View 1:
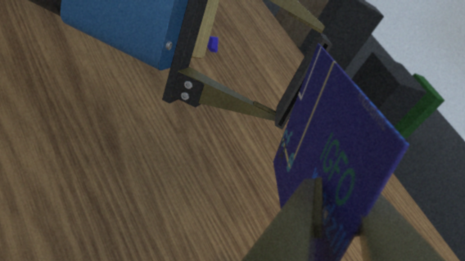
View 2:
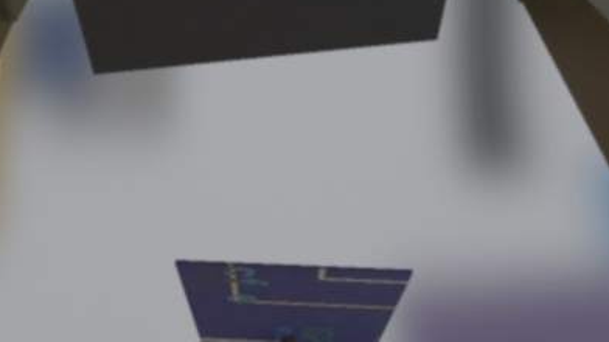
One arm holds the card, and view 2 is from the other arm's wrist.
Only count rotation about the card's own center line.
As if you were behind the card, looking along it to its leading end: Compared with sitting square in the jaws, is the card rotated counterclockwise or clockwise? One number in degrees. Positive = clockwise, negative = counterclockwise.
27.2

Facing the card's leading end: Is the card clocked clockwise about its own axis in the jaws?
no

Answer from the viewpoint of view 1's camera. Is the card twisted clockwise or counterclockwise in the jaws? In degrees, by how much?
clockwise, 27.2°
